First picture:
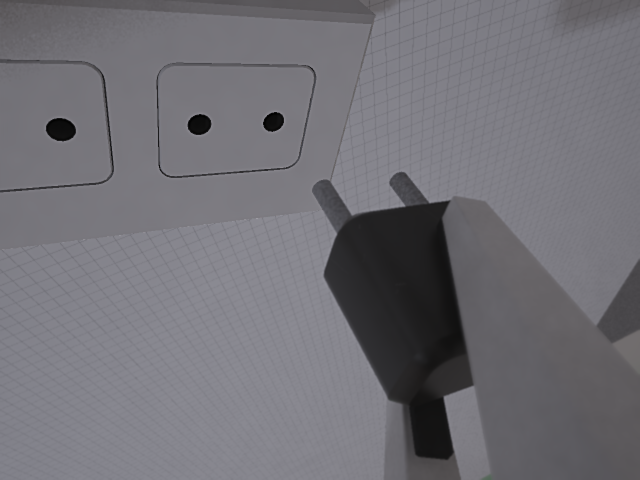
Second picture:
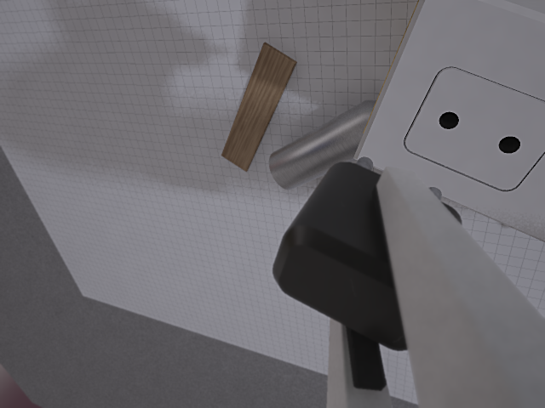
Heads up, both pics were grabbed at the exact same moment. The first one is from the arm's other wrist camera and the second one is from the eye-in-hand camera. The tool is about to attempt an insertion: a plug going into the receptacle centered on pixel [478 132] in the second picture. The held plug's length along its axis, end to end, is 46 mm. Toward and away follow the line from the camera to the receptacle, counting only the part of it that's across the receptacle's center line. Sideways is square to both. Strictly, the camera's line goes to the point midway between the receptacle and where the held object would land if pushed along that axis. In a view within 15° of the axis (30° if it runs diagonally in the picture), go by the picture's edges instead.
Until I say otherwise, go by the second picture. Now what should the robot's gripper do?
Move the plug 17.5 mm to the right and 1.2 mm nearer to the camera. Then slide it straight in.

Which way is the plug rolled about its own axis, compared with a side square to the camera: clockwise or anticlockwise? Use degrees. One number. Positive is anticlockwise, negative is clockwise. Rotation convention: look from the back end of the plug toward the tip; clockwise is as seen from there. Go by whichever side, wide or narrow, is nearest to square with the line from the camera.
-5
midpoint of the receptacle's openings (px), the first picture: [237, 123]
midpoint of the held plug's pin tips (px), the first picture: [360, 182]
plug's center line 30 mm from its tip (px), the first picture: [434, 288]
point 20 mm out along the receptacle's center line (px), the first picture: [263, 171]
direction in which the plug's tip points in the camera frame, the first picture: [-0.40, -0.71, 0.58]
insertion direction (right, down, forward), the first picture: [-0.40, -0.69, 0.61]
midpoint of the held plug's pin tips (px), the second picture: [398, 178]
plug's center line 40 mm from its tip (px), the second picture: [358, 277]
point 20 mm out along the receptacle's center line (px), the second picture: [474, 164]
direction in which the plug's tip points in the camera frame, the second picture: [0.41, -0.53, 0.74]
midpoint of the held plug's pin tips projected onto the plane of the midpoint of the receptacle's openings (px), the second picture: [419, 125]
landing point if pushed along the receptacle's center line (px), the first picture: [302, 103]
